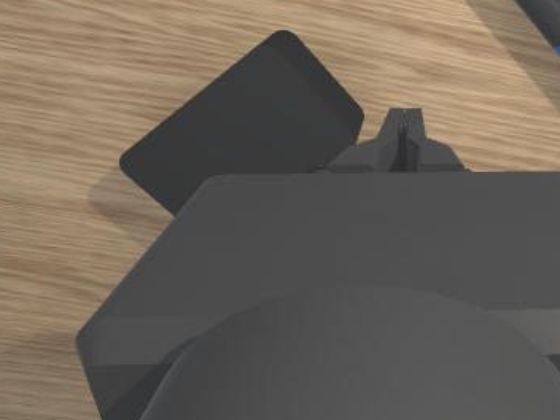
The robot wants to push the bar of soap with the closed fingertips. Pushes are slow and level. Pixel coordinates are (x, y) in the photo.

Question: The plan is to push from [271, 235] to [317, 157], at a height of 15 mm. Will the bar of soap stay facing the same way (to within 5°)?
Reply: No.
